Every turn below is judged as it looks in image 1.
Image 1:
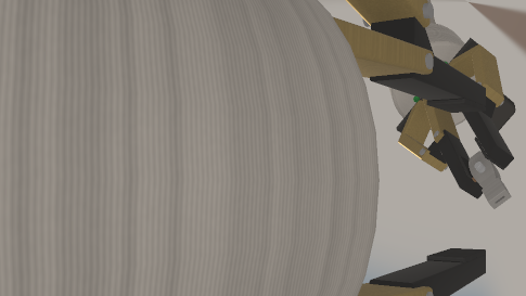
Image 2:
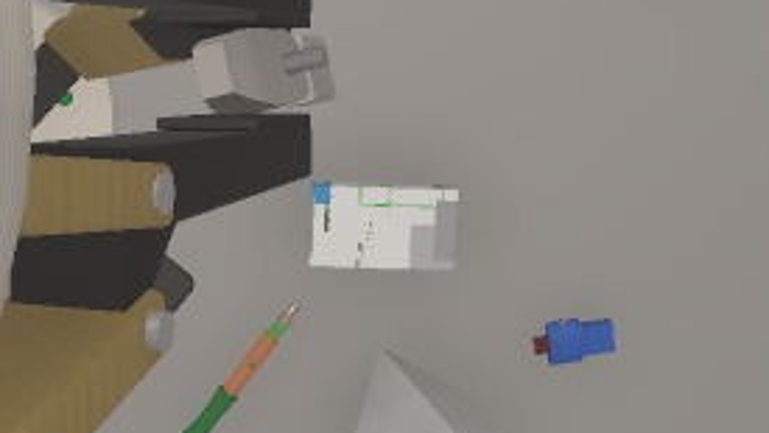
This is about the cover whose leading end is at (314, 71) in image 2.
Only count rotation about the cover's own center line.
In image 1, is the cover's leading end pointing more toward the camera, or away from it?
Toward

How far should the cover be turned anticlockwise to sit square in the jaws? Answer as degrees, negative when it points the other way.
13.7

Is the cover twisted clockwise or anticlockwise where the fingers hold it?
Clockwise

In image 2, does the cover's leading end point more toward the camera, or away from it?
Away
